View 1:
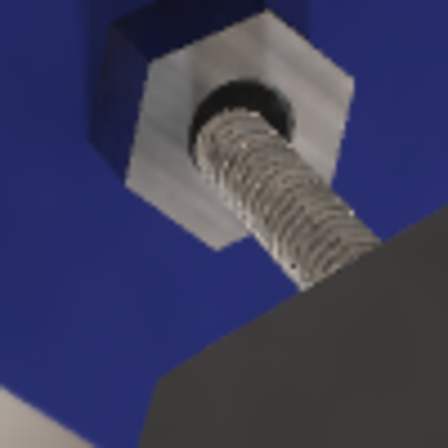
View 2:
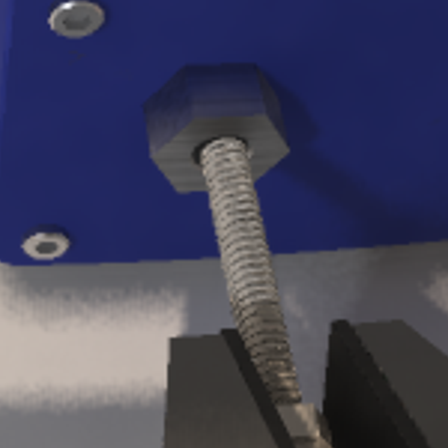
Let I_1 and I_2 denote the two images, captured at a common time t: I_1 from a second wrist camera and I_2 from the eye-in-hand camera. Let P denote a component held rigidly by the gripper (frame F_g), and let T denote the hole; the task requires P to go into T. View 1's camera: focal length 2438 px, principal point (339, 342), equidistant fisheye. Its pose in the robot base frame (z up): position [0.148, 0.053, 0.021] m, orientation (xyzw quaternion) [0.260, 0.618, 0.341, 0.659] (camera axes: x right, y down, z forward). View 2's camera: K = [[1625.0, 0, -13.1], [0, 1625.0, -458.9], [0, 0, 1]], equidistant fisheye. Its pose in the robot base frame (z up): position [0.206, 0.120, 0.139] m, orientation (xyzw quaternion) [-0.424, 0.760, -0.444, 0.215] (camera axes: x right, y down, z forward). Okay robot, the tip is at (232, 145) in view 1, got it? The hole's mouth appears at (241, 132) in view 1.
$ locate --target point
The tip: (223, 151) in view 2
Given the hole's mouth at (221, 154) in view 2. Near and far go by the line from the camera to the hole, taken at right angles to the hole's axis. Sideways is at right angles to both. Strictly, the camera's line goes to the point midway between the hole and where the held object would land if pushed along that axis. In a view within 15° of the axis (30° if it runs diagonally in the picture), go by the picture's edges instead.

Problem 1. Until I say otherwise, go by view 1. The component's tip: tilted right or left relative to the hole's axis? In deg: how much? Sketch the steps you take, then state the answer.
Tip at (232, 145)
10 mm back along its center line: (308, 229)
If it were straight, that would be at (312, 228)
The difference has a component of 4.1 px left
At about 22.88 px/mm, that's 4.1 / 22.88 = 0.2 mm
Its rear end leans asin(0.2 / 10) = 1° that way, so its tip points right
=> 1° right

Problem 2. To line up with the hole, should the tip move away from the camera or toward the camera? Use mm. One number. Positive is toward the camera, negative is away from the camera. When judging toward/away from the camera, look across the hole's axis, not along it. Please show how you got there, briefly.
View 1: tip at (232, 145), hole at (241, 132)
View 2: tip at (223, 151), hole at (221, 154)
Let g be the gap along the axis, d the offset away from view 1's camera, and s the offset to the right in view 1
s ≈ -0.7 mm
In view 1 it looks 0.2 mm out along the axis: 0.5 g + 0.87 d + 0.01 s = 0.2
In view 2 it looks -0.3 mm out along the axis: 0.81 g - 0.22 d + 0.55 s = -0.3
Solving: g = 0.1 mm, d = 0.2 mm
=> +0.2
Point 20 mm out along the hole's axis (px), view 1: (415, 309)
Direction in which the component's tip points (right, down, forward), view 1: [-0.37, -0.44, 0.82]
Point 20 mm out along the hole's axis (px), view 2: (259, 352)
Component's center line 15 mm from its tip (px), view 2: (253, 295)
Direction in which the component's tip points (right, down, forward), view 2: [-0.06, -0.50, 0.86]
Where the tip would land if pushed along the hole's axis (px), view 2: (222, 149)
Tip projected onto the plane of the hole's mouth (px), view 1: (231, 144)

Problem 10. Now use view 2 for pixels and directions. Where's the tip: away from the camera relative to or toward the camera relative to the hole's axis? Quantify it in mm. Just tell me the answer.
0.7 mm toward

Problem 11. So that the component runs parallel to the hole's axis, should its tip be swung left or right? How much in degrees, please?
1° right
